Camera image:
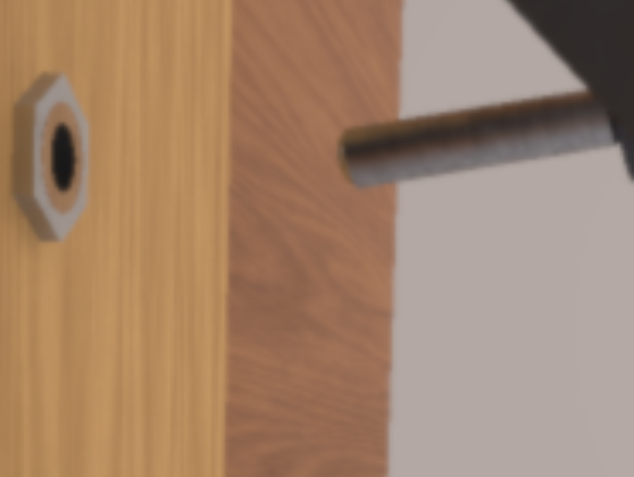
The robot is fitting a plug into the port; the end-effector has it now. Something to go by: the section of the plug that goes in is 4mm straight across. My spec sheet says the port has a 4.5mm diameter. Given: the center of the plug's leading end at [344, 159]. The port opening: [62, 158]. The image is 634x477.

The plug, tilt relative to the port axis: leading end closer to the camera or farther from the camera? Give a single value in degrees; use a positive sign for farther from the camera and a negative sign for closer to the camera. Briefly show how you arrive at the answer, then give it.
If it were straight, the plug would be seen about 80° from end-on
It's seen about 75° from end-on
Its back end leans 80 - 75 = 5° closer to the camera, so its leading end points farther from the camera
So: 5
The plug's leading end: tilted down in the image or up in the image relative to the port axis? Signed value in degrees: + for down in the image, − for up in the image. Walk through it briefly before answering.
Leading end at [344, 159]
10 mm back along its center line: [498, 134]
If it were straight, that would be at [502, 166]
The difference has a component of 31.0 px up in the image
At about 15.21 px/mm, that's 31.0 / 15.21 = 2.0 mm
Its back end leans asin(2.0 / 10) = 12° that way, so its leading end points down in the image
So: 12
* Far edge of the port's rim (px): [75, 158]
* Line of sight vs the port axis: 72 deg
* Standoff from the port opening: 16.9 mm
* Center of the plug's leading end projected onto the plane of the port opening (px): [61, 148]
